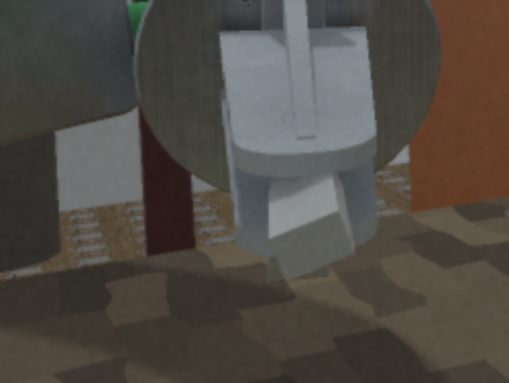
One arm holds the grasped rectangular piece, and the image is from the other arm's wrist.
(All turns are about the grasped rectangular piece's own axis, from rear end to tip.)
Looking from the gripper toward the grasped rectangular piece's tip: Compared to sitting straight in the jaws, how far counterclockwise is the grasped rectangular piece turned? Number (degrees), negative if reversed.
-19
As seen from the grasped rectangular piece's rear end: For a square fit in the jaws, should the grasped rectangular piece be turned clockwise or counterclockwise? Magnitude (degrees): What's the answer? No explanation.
counterclockwise, 19°
